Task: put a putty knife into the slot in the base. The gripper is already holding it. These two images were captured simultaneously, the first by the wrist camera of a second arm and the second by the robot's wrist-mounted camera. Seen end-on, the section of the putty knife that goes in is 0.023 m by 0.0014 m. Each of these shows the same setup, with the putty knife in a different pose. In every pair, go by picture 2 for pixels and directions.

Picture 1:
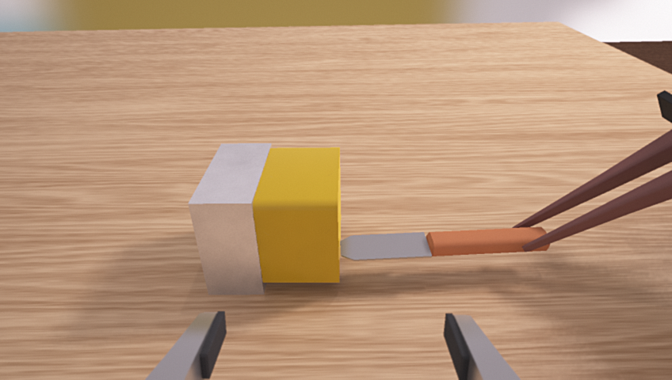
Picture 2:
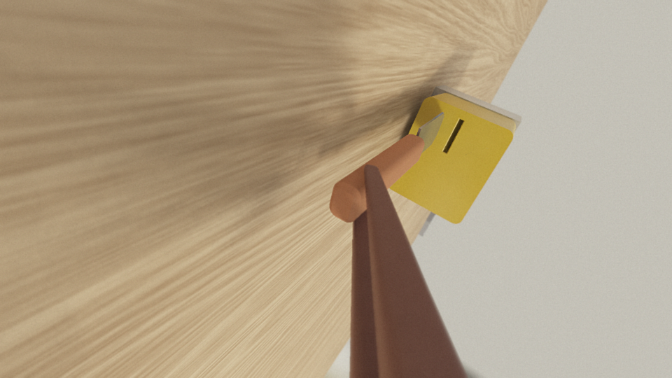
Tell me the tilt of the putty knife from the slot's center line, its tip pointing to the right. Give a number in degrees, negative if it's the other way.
+2

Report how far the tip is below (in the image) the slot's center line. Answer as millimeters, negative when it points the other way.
-6
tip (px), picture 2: [439, 126]
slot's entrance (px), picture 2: [452, 136]

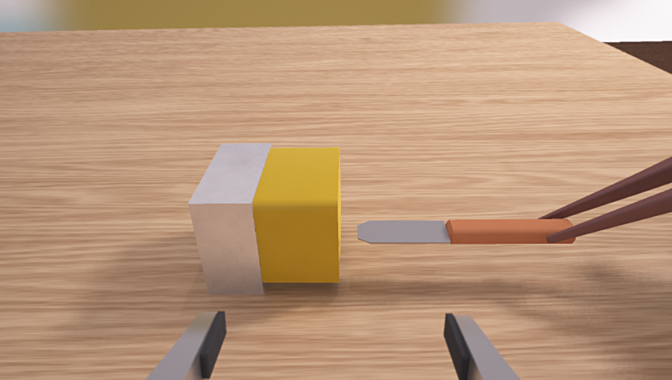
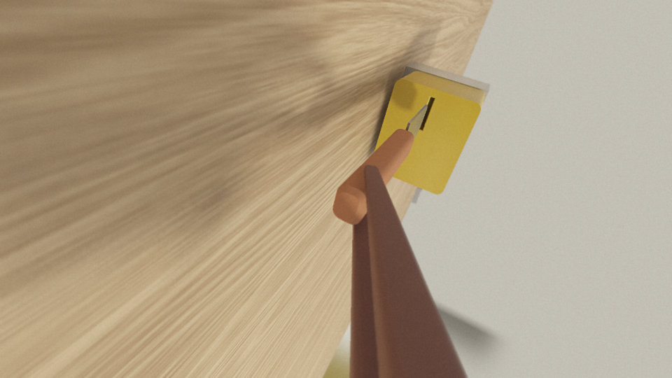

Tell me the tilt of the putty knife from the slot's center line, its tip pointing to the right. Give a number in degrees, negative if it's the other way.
0

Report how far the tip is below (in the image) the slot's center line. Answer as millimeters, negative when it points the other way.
0
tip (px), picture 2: [423, 117]
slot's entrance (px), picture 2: [426, 114]

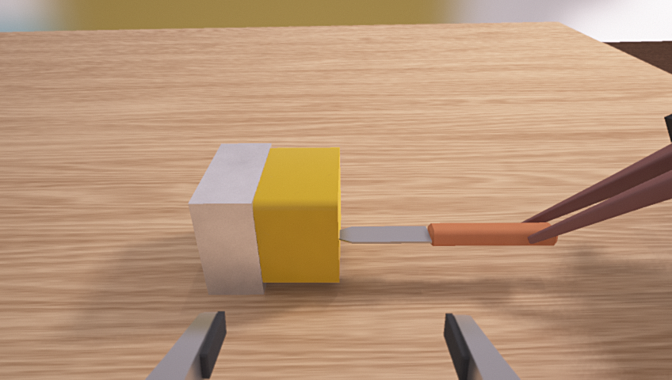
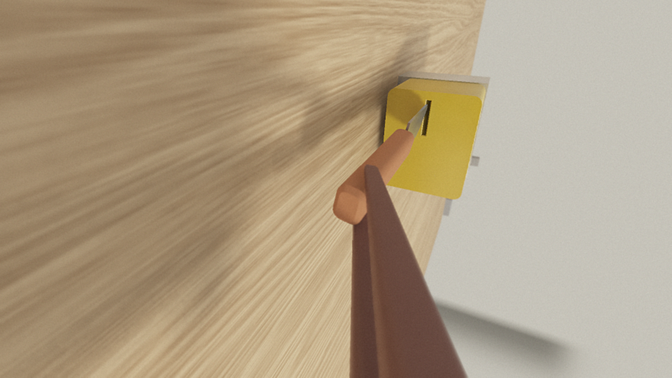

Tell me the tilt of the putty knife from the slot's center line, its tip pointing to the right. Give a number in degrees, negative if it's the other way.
0

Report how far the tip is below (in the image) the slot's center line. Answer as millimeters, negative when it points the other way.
0
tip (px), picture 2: [423, 117]
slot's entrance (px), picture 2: [426, 118]
